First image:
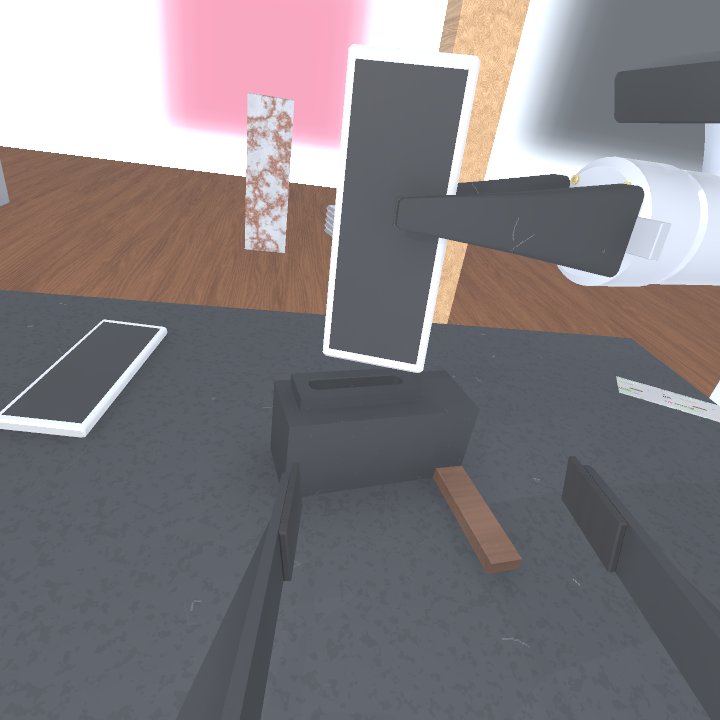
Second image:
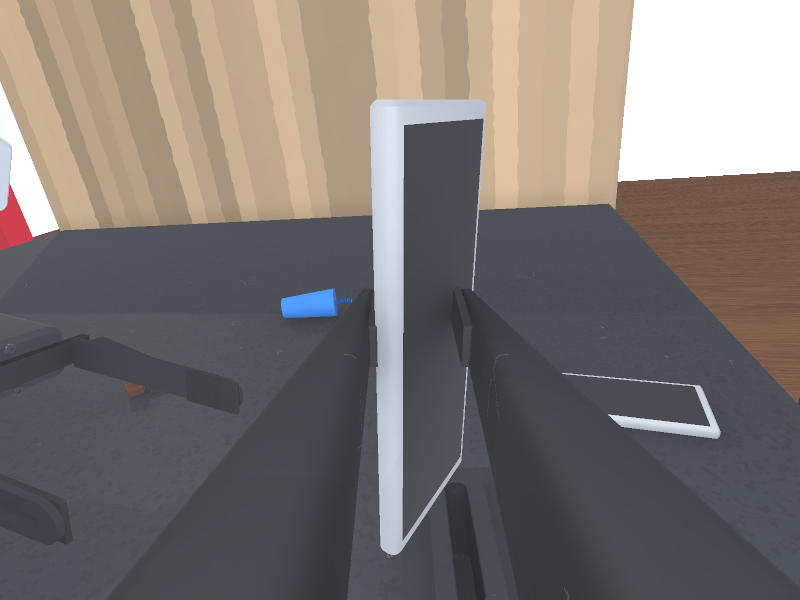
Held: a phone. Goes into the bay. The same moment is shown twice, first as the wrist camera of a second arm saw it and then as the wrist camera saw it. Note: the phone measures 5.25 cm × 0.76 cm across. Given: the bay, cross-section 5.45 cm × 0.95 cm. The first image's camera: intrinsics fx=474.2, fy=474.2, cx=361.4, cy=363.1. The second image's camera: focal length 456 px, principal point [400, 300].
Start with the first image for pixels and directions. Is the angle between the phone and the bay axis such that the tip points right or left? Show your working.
Tip at [372, 362]
50 mm back along its center line: [385, 266]
If it were straight, that would be at [388, 269]
The difference has a component of 3.9 px left
At about 2.15 px/mm, that's 3.9 / 2.15 = 1.8 mm
Its tail end leans asin(1.8 / 50) = 2° that way, so its tip points right
Answer: Right
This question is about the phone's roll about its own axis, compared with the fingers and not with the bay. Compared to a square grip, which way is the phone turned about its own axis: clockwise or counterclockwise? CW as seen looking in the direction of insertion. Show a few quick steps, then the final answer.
Across its tip, its midline runs from [325, 353] to [419, 371]
Square in the fingers, that would run from [325, 364] to [415, 360]
So it's rolled about 31° clockwise
Answer: Clockwise
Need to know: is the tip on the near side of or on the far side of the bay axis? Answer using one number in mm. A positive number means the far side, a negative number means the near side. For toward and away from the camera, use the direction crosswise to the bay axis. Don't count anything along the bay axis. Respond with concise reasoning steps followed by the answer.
The first image: tip at [372, 362], bay at [357, 381]
The second image: tip at [425, 500], bay at [462, 534]
Let g be the gap along the axis, d the offset away from the first image's camera, and s the offset to the right in the first image
s ≈ 6.1 mm
In the first image it looks 11.0 mm out along the axis: 0.85 g + 0.53 d - 0.01 s = 11.0
In the second image it looks -13.1 mm across the axis (right is positive): 0.94 d - 0.34 s = -13.1
Solving: g = 20.3 mm, d = -11.7 mm
Answer: -11.7
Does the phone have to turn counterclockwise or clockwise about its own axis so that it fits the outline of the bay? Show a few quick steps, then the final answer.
Across its tip, its midline runs from [325, 353] to [419, 371]
Matched to the bay, that would run from [325, 364] to [415, 360]
So it's rolled about 31° clockwise
Answer: Counterclockwise
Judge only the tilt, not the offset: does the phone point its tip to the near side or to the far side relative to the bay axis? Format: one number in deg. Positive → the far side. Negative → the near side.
-5
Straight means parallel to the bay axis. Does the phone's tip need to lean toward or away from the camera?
It needs to lean away from the camera.
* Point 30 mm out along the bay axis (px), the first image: [365, 333]
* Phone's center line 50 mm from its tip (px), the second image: [428, 387]
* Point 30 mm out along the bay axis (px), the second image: [459, 476]
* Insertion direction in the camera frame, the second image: [0.10, 0.91, 0.40]
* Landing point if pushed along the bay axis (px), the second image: [428, 539]
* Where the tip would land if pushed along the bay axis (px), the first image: [366, 395]
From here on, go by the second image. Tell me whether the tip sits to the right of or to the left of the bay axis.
Left
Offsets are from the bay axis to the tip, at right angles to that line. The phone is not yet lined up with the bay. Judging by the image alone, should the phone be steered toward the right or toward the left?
Toward the right
